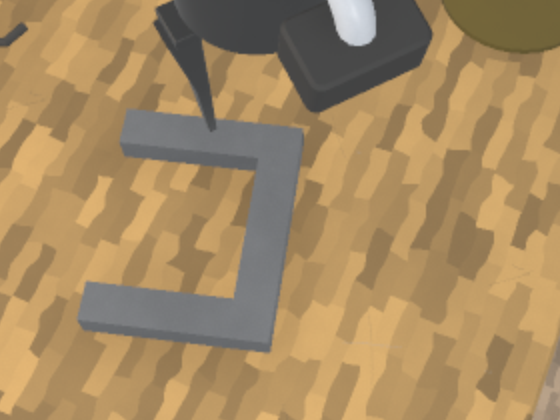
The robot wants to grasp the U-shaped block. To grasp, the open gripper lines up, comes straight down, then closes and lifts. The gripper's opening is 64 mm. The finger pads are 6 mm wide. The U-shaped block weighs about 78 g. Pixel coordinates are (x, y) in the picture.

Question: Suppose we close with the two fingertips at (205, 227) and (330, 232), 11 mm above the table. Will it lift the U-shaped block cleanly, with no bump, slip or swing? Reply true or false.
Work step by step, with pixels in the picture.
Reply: Way in: clear.
The fingers overlap it by 5 mm from their tips.
Width at the pads: 20 mm
Once gripped, the pads press on it about 5° from head-on.
Weight: about 78 g
Center of mass: (217, 229), 26 mm horizontally from the middle of where it's gripped
The pads can hold that.
Answer: true
